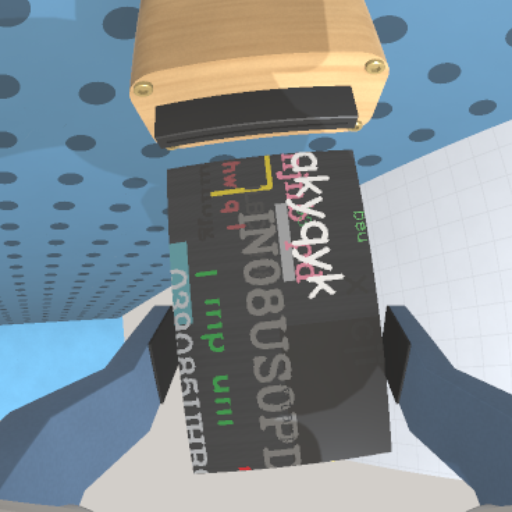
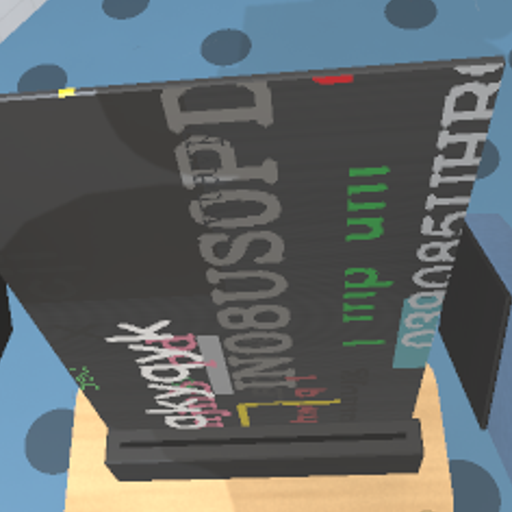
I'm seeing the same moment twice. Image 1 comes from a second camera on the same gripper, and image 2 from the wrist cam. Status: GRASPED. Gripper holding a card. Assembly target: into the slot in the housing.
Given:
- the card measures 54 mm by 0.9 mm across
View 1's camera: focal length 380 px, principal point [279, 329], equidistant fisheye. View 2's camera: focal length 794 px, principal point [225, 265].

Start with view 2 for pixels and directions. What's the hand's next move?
It's lined up and straight, so guide it straight in.
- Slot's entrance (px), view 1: [256, 129]
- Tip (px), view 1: [259, 156]
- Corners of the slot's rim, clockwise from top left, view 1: [169, 141], [344, 122], [343, 124], [170, 142]
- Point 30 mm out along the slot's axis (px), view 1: [266, 222]
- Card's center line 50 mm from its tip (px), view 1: [278, 331]
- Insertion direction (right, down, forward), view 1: [-0.11, -0.99, 0.04]
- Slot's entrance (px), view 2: [260, 440]
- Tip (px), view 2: [257, 423]
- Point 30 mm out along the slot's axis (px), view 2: [247, 378]
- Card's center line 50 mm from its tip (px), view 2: [228, 286]
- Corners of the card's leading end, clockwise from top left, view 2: [117, 426], [402, 416], [403, 421], [116, 430]
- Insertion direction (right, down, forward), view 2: [0.11, 0.51, 0.85]
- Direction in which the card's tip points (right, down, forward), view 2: [0.11, 0.51, 0.85]
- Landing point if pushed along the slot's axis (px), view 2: [261, 440]
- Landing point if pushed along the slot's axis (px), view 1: [256, 129]
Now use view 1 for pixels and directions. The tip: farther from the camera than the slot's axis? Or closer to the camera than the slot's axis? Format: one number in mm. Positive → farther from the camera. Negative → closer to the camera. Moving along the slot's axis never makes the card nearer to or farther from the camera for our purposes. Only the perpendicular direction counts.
0
